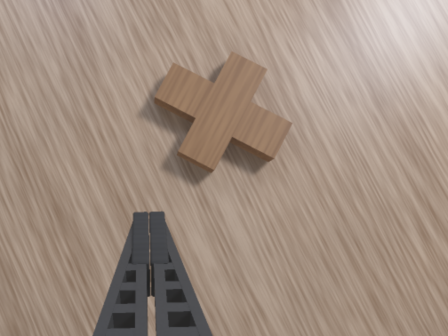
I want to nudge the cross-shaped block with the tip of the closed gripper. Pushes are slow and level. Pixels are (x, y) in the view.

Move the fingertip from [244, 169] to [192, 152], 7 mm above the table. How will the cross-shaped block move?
It slides, and turns clockwise by about 30° (seen from above).
